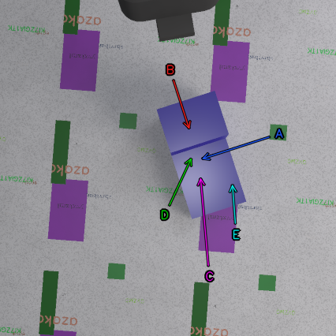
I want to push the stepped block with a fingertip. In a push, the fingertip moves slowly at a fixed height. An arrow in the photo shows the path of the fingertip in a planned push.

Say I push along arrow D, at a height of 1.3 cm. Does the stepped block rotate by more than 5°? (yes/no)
yes
